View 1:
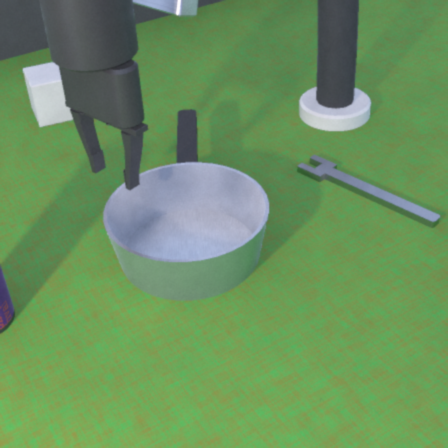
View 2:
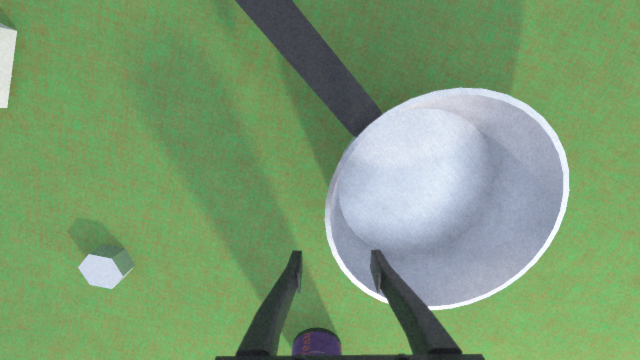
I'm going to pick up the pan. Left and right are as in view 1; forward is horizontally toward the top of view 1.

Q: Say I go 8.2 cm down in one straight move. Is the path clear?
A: No.
